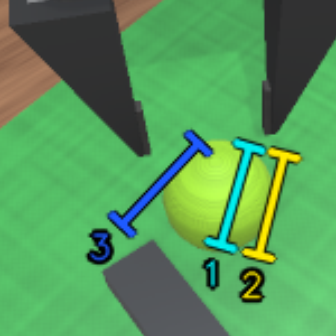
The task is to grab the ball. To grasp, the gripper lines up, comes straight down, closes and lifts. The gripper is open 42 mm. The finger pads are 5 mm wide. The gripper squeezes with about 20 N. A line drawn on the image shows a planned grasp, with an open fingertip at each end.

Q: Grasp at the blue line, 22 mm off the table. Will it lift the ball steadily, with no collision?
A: No.
